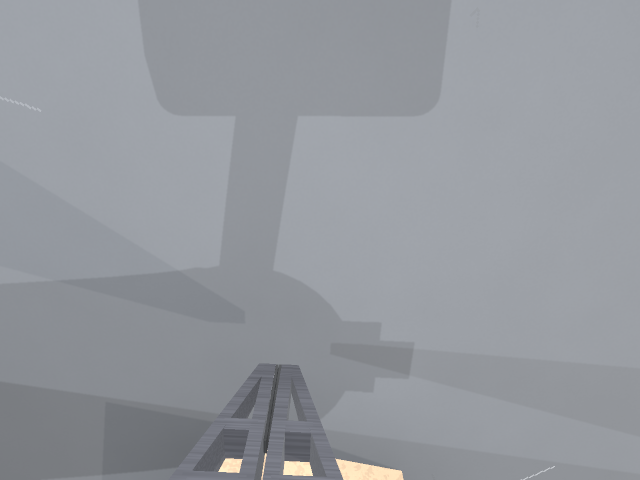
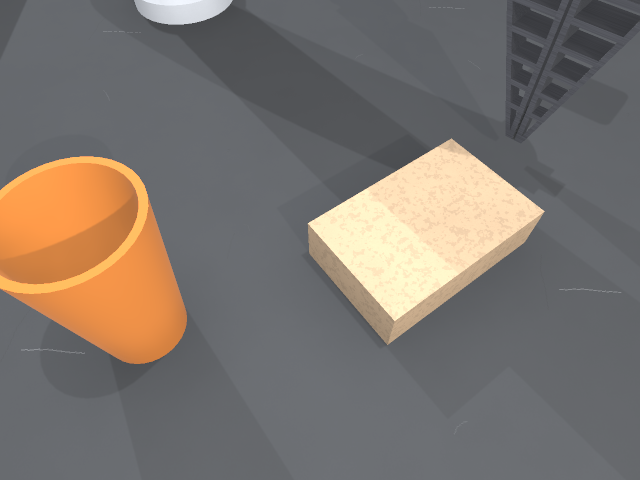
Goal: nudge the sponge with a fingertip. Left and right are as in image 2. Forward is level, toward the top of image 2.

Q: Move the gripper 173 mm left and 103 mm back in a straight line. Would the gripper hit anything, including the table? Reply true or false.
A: true
